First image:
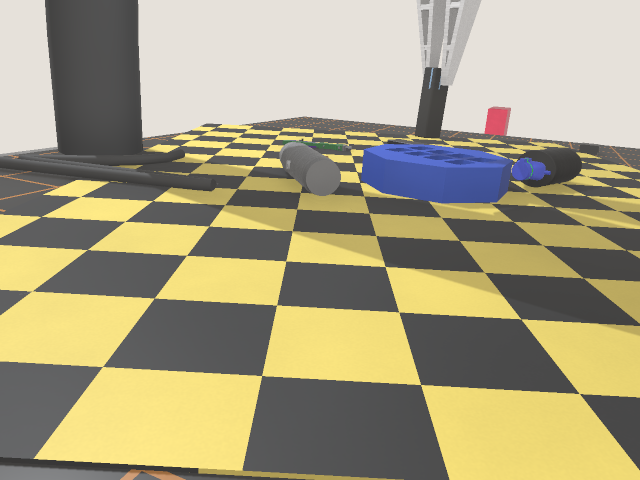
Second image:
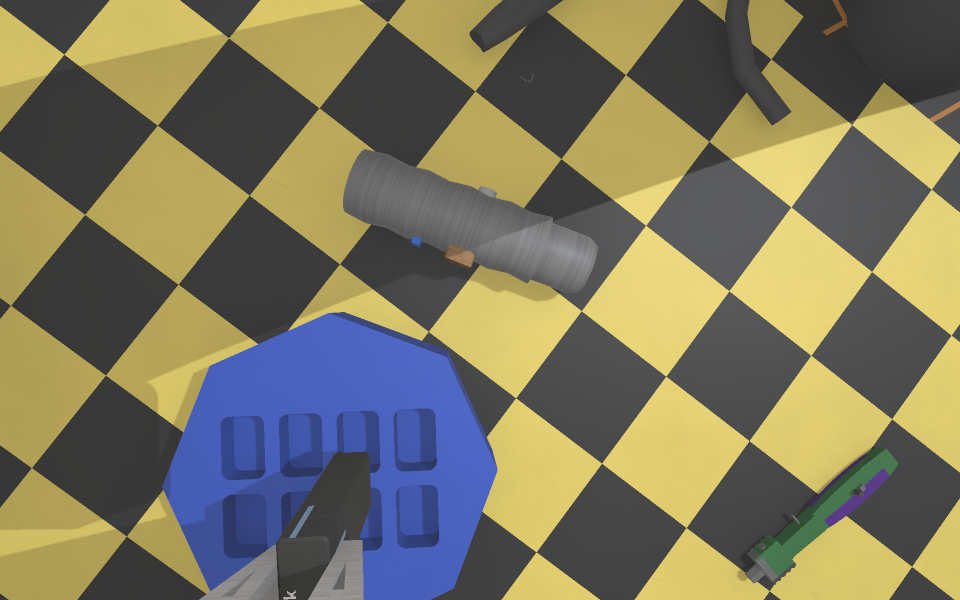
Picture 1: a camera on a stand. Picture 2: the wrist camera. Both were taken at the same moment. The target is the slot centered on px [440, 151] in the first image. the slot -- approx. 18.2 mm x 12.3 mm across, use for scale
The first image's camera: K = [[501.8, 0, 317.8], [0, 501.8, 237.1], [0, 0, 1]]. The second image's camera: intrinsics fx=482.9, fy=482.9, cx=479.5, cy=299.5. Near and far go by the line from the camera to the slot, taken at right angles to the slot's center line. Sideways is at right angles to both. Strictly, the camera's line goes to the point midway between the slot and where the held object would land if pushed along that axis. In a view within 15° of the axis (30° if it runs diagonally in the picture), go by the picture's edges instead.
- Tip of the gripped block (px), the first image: (427, 137)
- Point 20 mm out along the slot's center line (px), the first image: (444, 121)
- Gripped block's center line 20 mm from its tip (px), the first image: (432, 106)
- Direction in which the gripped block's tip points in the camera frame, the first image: [-0.11, 0.96, 0.28]
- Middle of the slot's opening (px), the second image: (360, 519)
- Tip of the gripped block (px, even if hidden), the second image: (352, 479)
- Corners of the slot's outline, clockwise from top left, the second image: (338, 489), (381, 487), (382, 549), (340, 552)
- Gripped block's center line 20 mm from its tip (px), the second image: (334, 516)
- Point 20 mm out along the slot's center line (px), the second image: (345, 555)
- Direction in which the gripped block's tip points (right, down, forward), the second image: [-0.05, -0.05, 1.00]
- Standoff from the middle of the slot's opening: 10 mm
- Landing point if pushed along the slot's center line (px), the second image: (360, 467)
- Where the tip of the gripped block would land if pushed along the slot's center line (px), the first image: (425, 152)
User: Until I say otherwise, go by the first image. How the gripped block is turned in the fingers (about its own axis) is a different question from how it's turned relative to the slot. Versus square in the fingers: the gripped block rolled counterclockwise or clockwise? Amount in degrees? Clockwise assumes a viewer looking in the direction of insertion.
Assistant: 0.0°
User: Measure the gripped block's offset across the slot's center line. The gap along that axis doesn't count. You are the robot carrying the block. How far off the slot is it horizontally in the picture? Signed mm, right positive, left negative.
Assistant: -10 mm
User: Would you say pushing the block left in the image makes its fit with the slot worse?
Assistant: Yes
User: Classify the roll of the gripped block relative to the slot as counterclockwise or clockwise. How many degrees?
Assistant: 0.0°
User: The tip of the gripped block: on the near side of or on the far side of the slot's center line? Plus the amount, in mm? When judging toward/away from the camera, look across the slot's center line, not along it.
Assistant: Near side, 12 mm
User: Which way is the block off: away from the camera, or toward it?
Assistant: toward
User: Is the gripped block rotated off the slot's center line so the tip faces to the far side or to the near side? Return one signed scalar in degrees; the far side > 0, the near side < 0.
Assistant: -2.9
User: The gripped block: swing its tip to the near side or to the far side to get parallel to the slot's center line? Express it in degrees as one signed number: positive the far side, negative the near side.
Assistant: 2.9
